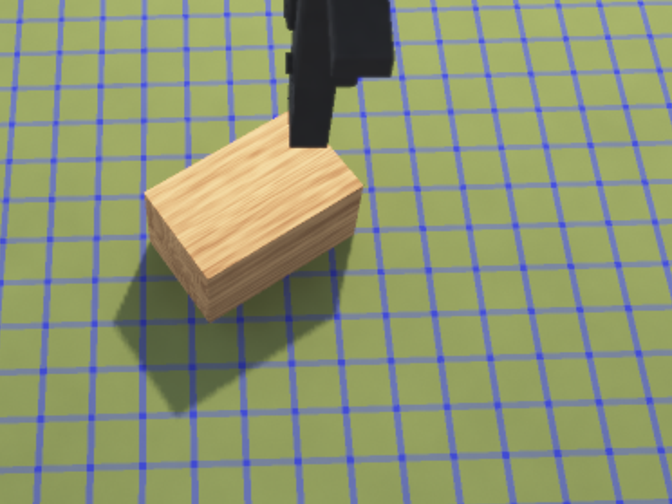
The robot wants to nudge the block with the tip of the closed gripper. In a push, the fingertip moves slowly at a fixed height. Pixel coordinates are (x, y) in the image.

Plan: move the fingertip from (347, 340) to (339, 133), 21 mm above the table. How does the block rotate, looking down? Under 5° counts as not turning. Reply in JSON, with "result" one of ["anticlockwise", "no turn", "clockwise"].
{"result": "anticlockwise"}
